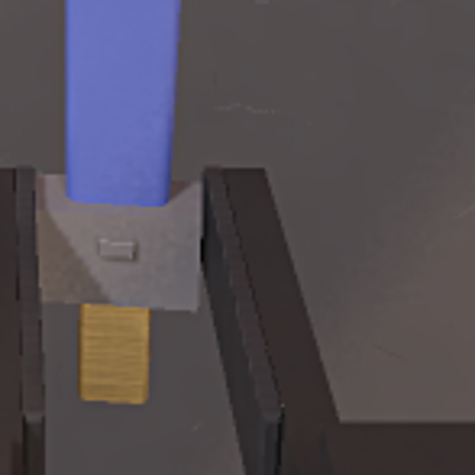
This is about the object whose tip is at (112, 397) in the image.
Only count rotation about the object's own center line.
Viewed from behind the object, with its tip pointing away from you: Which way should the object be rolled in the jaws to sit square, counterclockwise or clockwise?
Counterclockwise
